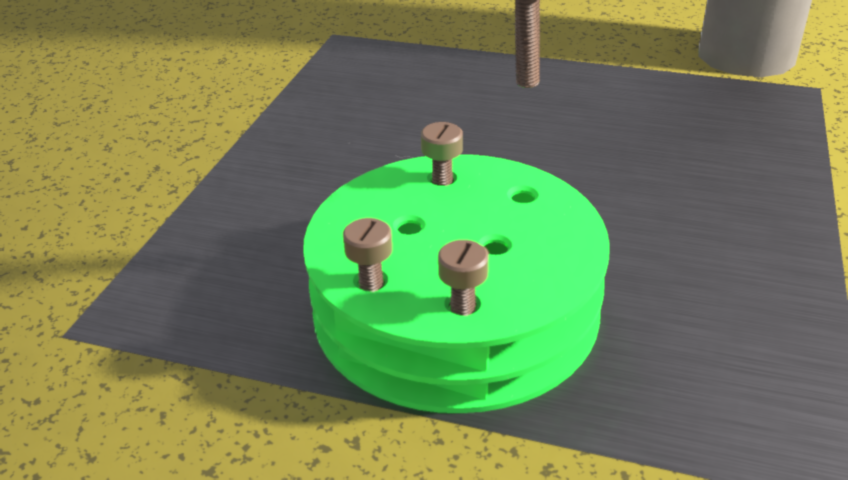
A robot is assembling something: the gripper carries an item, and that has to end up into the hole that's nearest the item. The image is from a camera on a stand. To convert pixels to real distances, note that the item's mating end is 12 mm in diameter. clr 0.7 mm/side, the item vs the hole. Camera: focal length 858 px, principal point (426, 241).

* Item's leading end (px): (527, 81)
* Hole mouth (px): (523, 194)
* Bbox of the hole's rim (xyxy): [510, 187, 535, 201]
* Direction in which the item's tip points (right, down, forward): [0.09, 0.71, 0.70]
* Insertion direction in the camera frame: [0.02, 0.79, 0.62]
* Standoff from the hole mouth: 67.1 mm
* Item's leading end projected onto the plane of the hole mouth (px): (521, 192)
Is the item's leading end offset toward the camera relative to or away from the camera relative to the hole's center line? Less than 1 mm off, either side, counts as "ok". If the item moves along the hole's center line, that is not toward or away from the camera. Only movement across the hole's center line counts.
Away
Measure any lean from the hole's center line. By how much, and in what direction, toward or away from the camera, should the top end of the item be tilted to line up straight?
7.3° away from the camera
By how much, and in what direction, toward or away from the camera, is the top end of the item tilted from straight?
7.3° toward the camera
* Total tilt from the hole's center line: 7.8°
